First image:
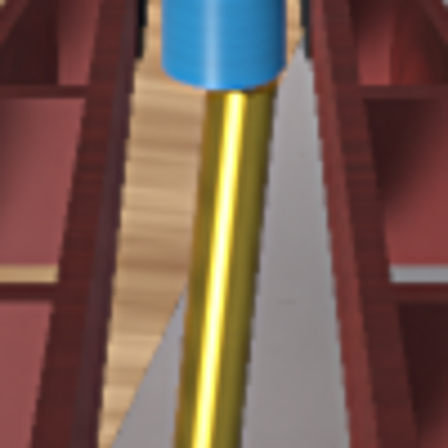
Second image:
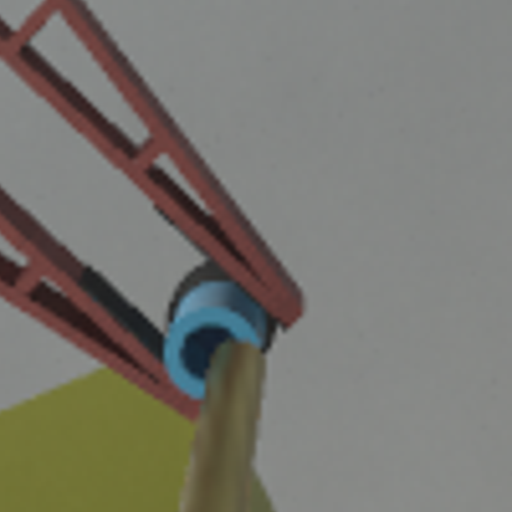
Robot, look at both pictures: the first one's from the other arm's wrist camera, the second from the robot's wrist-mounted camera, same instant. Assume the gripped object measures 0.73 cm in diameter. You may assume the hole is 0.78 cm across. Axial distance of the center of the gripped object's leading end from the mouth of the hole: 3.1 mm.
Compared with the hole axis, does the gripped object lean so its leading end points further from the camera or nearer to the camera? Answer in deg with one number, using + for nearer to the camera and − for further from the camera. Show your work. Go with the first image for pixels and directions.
Leading end at (242,76)
30 mm back along its center line: (217,336)
If it were straight, that would be at (242,351)
The difference has a component of 12.6 px further from the camera
At about 5.75 px/mm, that's 12.6 / 5.75 = 2.2 mm
Its back end leans asin(2.2 / 30) = 4° that way, so its leading end points nearer to the camera
Answer: +4
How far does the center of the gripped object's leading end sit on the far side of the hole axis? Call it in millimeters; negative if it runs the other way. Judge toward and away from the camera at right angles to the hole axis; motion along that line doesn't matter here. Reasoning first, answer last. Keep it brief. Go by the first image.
The first image: leading end at (242,76), hole at (224,61)
The second image: leading end at (238,365), hole at (212,354)
Let g be the gap along the axis, d the offset away from the first image's camera, and s the offset to the right in the first image
s ≈ 1.9 mm
In the first image it looks 1.5 mm out along the axis: 0.91 g - 0.42 d = 1.5
In the second image it looks 3.7 mm across the axis (right is positive): 0.88 d + 0.47 s = 3.7
Solving: g = 3.1 mm, d = 3.2 mm
Answer: +3.2
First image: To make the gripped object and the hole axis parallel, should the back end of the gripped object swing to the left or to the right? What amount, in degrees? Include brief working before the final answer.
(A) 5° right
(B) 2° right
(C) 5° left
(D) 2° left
Leading end at (242,76)
30 mm back along its center line: (217,336)
If it were straight, that would be at (242,351)
The difference has a component of 24.9 px to the left
At about 9.55 px/mm, that's 24.9 / 9.55 = 2.6 mm
Its back end leans asin(2.6 / 30) = 5° that way, so its leading end points to the right
Answer: A
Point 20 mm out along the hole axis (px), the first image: (224,249)
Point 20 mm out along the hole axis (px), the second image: (201,390)
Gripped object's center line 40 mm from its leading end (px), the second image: (217,488)
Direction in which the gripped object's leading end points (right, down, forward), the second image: [0.10, -0.28, 0.95]
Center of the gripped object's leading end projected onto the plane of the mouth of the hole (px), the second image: (239,360)
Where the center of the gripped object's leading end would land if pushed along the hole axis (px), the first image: (242,47)
